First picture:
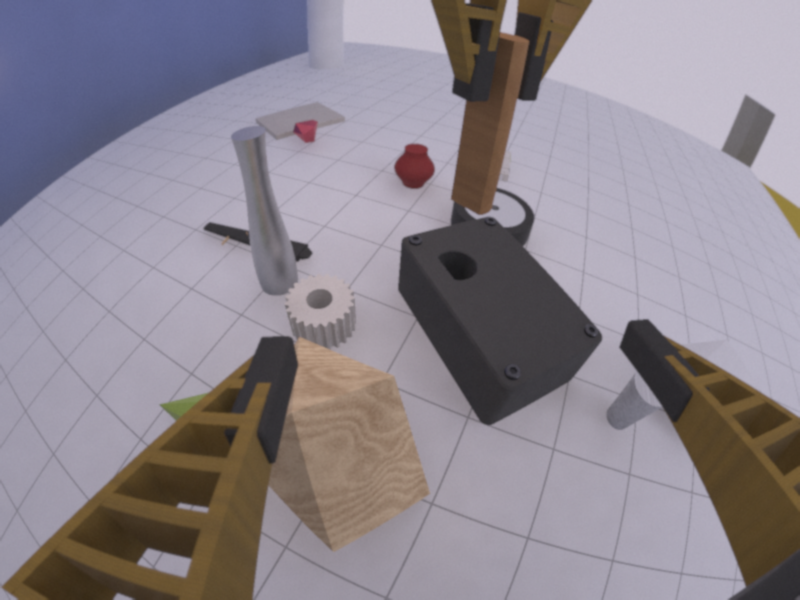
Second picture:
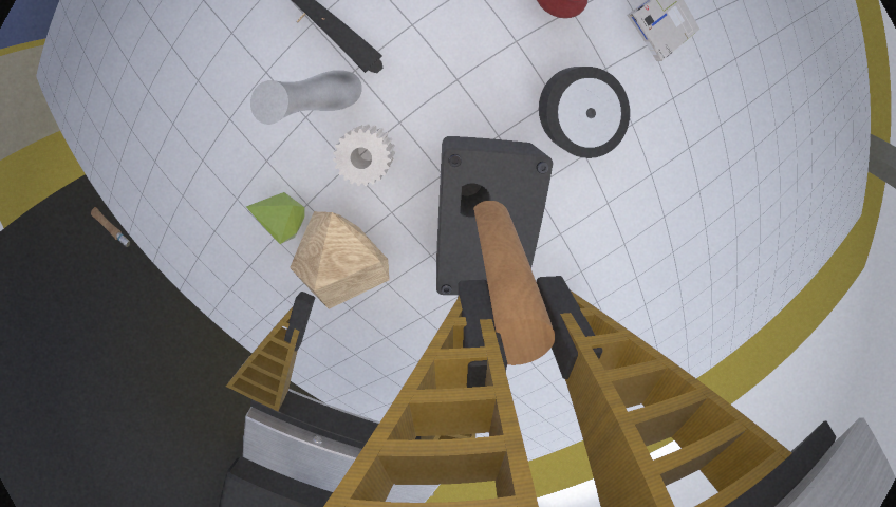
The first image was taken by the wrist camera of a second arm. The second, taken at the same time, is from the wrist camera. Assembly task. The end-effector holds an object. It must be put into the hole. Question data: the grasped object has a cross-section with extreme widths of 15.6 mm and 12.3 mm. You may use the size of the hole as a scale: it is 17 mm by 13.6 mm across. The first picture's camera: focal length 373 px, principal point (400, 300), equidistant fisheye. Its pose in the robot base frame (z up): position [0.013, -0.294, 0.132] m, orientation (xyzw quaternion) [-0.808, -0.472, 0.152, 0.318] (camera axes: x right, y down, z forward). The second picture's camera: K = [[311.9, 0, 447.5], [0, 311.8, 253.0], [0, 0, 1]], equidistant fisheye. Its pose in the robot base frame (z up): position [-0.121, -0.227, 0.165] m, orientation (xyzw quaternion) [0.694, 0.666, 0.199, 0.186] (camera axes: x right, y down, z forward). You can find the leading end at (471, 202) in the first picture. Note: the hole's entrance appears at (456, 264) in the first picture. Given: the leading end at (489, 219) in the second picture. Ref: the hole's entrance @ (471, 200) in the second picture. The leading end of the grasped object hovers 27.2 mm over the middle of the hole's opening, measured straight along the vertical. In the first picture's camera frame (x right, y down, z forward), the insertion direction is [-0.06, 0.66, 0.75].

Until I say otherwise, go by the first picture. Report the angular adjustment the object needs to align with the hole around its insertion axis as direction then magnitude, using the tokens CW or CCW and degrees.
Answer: CW 21

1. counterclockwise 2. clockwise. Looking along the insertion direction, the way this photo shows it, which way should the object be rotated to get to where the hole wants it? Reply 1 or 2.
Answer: 2

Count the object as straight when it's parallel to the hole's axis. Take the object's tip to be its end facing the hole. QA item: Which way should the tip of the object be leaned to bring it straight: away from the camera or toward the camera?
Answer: The tip should be leaned 2° toward the camera.

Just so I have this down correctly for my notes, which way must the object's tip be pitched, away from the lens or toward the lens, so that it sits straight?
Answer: Toward

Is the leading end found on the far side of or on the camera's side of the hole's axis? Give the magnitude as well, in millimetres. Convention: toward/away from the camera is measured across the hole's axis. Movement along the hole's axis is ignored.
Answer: 5 mm to the far side

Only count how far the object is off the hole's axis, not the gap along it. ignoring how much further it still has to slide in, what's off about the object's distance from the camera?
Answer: it's too far

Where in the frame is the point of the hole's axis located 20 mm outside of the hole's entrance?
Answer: (465, 225)

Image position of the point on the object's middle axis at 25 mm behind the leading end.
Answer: (483, 142)

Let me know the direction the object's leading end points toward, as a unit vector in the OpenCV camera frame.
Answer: [-0.05, 0.64, 0.77]

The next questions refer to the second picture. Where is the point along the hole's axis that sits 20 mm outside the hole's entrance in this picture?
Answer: (476, 219)

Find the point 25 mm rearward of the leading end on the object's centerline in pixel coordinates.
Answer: (498, 254)

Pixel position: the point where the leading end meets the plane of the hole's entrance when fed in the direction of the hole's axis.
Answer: (480, 194)

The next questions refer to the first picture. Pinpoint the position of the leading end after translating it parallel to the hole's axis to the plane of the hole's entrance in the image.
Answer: (459, 256)
